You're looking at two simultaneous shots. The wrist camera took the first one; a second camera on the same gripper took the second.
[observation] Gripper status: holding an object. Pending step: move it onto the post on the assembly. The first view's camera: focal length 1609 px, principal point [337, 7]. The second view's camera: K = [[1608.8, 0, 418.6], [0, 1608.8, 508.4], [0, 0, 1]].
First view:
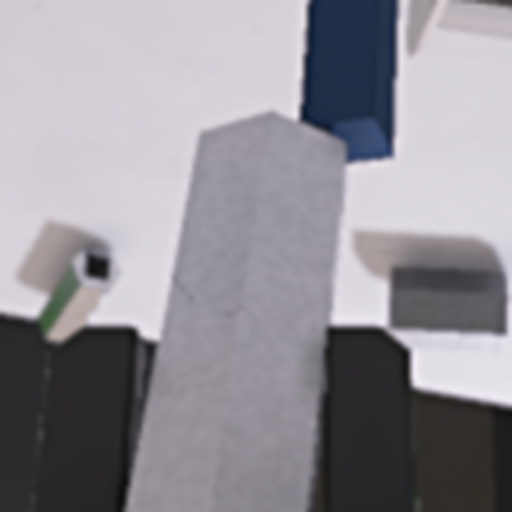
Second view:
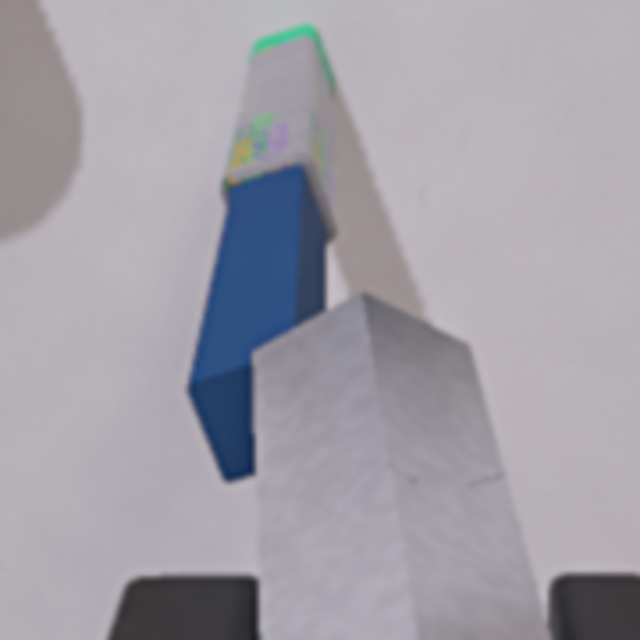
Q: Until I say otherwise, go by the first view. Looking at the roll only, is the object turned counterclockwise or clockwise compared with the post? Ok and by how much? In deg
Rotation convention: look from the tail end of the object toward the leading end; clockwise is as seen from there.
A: Clockwise, 18°
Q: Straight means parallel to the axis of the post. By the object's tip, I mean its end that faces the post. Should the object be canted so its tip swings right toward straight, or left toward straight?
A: Left
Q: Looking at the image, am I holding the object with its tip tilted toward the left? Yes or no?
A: No
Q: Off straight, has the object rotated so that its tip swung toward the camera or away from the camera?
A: Away from the camera
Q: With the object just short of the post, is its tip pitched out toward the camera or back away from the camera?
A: Back away from the camera
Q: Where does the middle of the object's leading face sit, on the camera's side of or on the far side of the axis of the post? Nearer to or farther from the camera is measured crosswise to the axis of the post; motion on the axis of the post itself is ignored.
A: Far side
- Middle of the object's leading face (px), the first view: [274, 161]
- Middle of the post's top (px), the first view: [346, 143]
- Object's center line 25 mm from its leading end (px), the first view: [231, 448]
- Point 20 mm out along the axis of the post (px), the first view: [334, 384]
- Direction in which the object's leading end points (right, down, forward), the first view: [0.09, -0.72, 0.69]
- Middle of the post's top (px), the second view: [258, 418]
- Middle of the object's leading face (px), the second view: [362, 400]
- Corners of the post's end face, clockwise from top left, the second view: [183, 385], [293, 349], [331, 451], [224, 485]
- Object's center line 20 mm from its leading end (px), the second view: [393, 618]
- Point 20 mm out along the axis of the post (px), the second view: [242, 583]
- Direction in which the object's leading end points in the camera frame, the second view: [-0.10, -0.54, 0.84]
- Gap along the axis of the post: 1.1 mm
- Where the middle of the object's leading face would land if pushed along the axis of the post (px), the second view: [361, 393]
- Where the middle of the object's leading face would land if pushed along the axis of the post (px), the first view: [274, 149]
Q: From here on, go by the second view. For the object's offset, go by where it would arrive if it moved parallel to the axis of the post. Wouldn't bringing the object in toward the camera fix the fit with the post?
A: No
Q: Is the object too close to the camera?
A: Yes.
